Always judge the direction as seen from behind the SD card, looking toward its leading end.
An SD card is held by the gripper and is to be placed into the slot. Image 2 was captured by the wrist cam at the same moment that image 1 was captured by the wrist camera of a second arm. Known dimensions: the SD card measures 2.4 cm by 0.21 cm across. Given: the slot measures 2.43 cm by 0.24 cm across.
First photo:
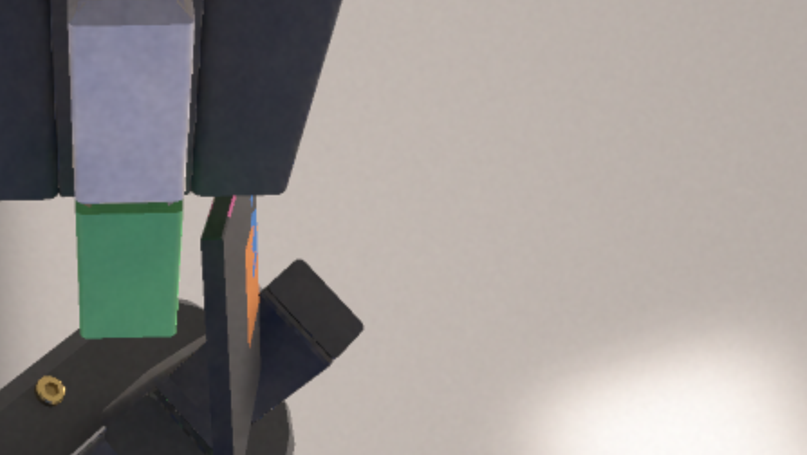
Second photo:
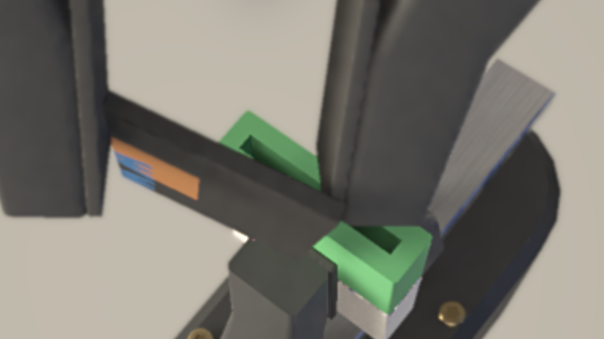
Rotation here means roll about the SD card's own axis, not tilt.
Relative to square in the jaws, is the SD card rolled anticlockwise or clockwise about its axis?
clockwise
